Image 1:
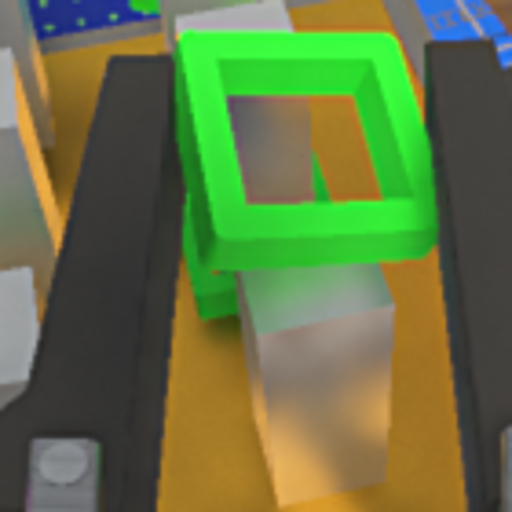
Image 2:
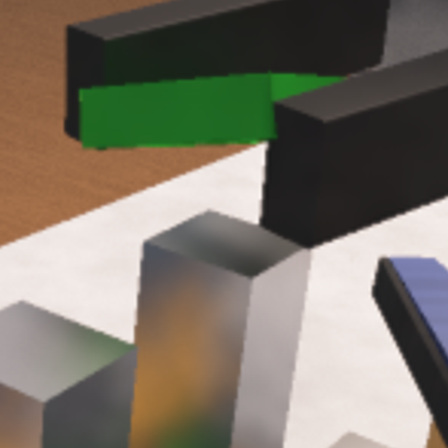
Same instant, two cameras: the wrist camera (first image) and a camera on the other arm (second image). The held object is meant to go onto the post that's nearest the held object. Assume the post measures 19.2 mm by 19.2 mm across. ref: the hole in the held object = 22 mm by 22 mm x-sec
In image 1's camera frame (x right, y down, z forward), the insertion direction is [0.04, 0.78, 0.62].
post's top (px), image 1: [308, 265]
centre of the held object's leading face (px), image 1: [295, 163]
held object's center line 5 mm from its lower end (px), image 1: [306, 142]
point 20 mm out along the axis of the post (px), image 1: [303, 173]
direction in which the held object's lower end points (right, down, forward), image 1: [-0.28, 0.66, 0.69]
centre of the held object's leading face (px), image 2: [226, 143]
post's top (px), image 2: [229, 241]
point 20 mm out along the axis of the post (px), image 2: [244, 115]
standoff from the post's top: 16.8 mm
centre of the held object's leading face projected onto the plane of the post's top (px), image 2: [213, 250]
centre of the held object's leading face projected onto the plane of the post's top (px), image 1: [300, 240]
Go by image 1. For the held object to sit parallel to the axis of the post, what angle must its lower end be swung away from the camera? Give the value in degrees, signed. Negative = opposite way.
-9
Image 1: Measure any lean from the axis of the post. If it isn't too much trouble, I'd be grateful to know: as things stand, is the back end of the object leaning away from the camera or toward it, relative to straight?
Toward
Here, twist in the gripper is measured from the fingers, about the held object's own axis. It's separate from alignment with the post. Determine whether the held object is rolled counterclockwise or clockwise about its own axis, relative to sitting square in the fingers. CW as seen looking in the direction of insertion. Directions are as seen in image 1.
counterclockwise
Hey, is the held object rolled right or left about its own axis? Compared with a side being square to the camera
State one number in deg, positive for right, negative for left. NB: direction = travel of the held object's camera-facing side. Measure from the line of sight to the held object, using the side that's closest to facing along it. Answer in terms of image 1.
35
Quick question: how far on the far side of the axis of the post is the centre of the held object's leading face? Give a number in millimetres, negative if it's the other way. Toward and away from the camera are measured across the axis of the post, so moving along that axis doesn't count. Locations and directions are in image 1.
4.6
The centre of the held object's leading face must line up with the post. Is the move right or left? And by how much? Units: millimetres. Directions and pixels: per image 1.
right, 1.0 mm
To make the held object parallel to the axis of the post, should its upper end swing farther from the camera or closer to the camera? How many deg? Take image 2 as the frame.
closer, 18 degrees
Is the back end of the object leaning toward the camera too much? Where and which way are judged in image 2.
No
